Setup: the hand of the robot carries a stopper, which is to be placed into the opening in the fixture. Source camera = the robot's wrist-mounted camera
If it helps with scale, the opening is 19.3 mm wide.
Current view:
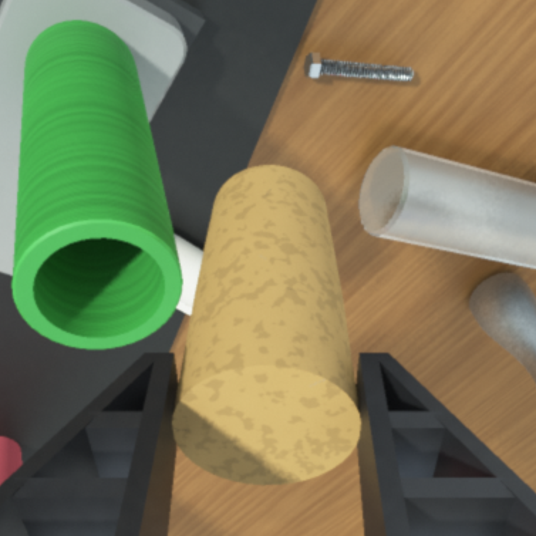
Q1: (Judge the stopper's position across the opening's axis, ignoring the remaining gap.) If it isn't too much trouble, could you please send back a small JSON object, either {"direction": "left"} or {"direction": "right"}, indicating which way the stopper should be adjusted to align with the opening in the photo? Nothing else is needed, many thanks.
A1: {"direction": "left"}
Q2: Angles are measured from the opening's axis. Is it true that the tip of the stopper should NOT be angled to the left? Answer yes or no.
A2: no
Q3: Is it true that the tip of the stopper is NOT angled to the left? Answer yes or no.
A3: yes
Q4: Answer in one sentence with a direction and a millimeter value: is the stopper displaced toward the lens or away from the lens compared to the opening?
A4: It is displaced 8 mm toward the lens.
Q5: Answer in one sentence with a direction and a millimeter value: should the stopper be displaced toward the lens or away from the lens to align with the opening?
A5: It should be displaced 8 mm away from the lens.
